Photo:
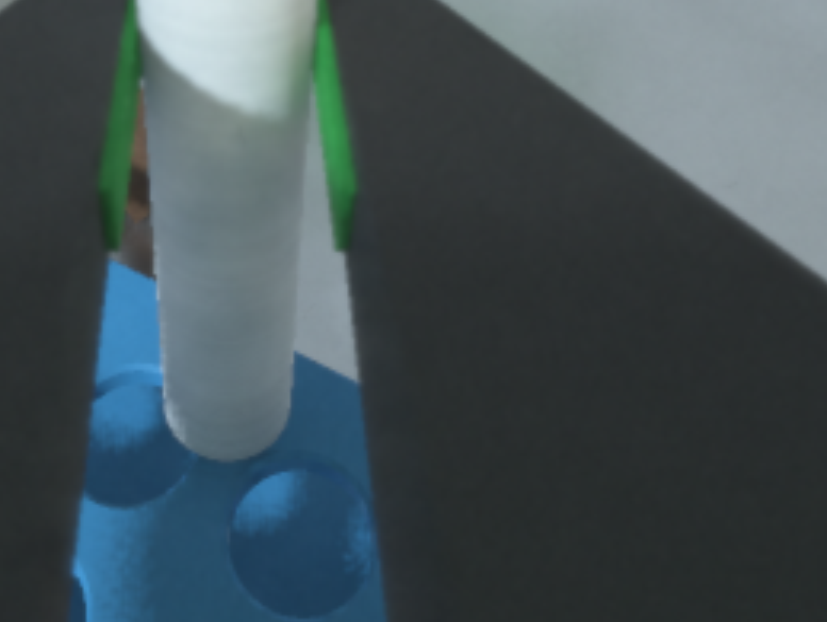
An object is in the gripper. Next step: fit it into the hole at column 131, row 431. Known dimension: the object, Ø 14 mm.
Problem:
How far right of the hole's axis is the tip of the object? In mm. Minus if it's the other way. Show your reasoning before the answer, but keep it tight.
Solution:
Leading end at x=227, y=398, hole at x=131, y=431
Gap along the axis ≈ 1.0 mm
Pushed straight in, it lands at x=227, y=403
Its miss has a component of 100.0 px right
Scale that way ≈ 9.13 px/mm
Offset = 100.0 / 9.13 = 11.0 mm
=> 11.0
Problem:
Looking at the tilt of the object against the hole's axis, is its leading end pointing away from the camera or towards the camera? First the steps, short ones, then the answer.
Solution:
Leading end at x=227, y=398
50 mm back along its center line: x=227, y=35
If it were straight, that would be at x=192, y=78
The difference has a component of 39.2 px away from the camera
At about 8.84 px/mm, that's 39.2 / 8.84 = 4.4 mm
Its top leans asin(4.4 / 50) = 5° that way, so its leading end points towards the camera
=> towards
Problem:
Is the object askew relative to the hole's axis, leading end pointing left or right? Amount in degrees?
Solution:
4° left
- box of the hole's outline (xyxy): [64, 368, 197, 502]
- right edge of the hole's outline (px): x=196, y=415
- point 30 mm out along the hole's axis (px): x=91, y=274
